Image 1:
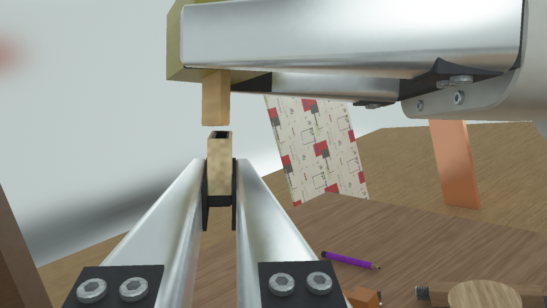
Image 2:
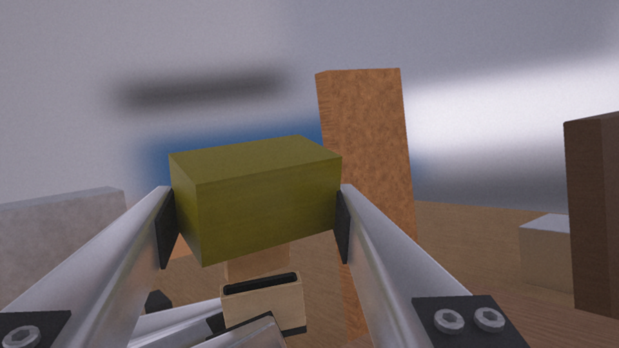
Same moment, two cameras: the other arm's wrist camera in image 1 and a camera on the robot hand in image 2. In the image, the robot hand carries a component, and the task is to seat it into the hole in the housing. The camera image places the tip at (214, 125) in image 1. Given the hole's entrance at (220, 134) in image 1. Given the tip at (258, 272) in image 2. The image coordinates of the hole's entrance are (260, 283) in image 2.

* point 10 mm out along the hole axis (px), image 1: (221, 108)
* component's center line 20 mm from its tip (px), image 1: (215, 73)
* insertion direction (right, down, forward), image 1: [-0.02, 0.99, 0.16]
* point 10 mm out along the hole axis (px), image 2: (257, 260)
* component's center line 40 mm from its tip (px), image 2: (256, 173)
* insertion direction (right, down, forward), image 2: [0.08, 0.92, 0.38]
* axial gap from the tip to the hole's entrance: 3.3 mm
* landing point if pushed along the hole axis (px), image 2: (259, 279)
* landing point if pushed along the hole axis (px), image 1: (214, 134)

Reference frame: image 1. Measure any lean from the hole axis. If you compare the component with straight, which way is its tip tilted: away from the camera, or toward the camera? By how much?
Toward the camera, 6 degrees

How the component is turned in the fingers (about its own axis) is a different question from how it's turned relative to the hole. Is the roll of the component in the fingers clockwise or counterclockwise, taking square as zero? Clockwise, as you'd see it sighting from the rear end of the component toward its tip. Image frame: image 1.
counterclockwise

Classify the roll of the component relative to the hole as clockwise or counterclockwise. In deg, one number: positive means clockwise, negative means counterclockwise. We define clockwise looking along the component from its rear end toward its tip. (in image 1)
-19

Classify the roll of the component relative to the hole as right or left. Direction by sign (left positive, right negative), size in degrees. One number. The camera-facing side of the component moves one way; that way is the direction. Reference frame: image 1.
-19
